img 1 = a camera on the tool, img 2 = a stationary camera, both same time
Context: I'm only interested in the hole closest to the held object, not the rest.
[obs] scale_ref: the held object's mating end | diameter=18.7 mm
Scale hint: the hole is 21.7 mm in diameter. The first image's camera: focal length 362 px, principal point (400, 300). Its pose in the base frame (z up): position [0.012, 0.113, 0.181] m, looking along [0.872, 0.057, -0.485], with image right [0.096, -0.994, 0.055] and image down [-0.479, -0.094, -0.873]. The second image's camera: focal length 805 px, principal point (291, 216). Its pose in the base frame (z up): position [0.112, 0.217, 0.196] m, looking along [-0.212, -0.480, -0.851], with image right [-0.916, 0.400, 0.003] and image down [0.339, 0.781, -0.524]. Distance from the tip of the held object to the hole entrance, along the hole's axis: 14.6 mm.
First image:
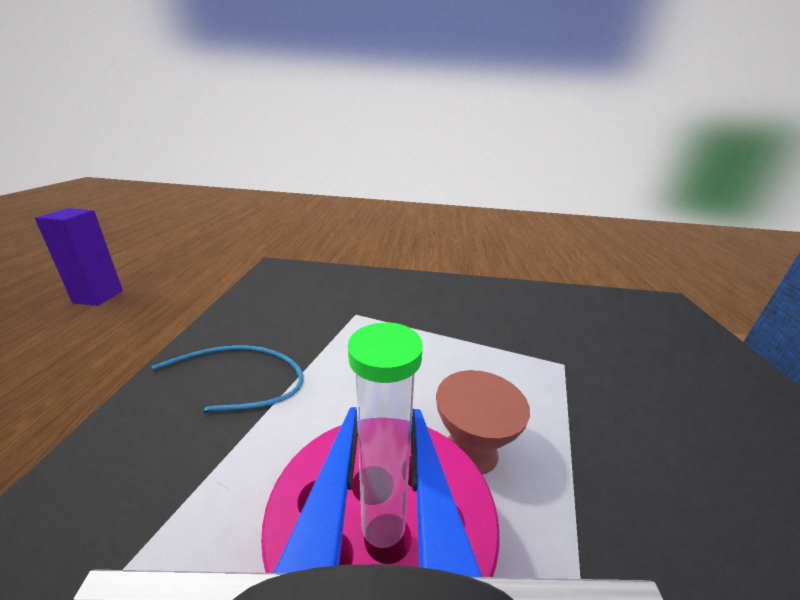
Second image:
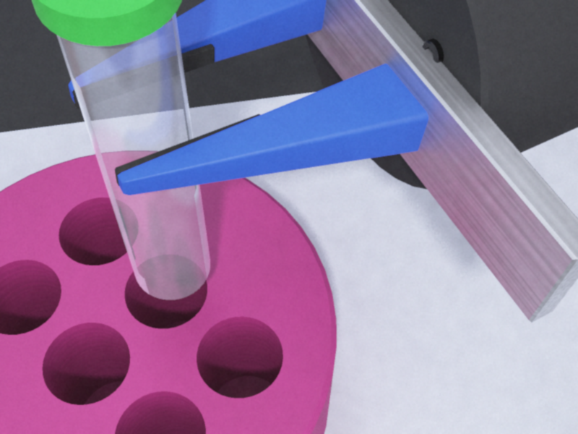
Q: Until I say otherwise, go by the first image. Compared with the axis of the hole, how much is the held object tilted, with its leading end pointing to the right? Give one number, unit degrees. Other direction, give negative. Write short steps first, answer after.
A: Leading end at (383, 525)
50 mm back along its center line: (384, 447)
If it were straight, that would be at (388, 446)
The difference has a component of 3.6 px to the left
At about 2.76 px/mm, that's 3.6 / 2.76 = 1.3 mm
Its top leans asin(1.3 / 50) = 1° that way, so its leading end points to the right
Answer: 1
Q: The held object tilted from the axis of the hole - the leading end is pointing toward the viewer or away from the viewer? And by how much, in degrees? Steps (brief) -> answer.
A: If it were straight, the held object would be seen about 29° from end-on
It's seen about 29° from end-on
Its top leans 29 - 29 = 0°
Answer: 0°
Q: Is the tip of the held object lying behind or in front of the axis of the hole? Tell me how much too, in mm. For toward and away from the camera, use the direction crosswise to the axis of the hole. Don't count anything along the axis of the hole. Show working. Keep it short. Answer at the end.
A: The first image: leading end at (383, 525), hole at (388, 537)
The second image: leading end at (172, 267), hole at (166, 290)
Let g be the gap along the axis, d the offset away from the first image's camera, and s the offset to the right in the first image
s ≈ -2.3 mm
In the first image it looks 4.2 mm out along the axis: 0.46 g + 0.89 d + 0.01 s = 4.2
In the second image it looks 5.1 mm out along the axis: 0.46 g - 0.13 d + 0.88 s = 5.1
Solving: g = 14.7 mm, d = -2.8 mm
Answer: 2.8 mm in front
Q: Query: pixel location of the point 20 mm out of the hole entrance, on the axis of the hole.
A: (389, 511)
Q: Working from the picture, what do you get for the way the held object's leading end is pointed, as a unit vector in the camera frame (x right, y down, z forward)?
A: [-0.03, 0.87, 0.49]
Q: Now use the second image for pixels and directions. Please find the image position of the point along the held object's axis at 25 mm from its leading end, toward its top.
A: (160, 215)
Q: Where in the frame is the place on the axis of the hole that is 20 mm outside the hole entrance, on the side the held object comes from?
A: (155, 253)
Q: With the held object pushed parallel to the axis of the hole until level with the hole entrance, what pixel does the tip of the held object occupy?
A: (179, 293)
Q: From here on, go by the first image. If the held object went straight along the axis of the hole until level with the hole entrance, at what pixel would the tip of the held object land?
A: (382, 543)
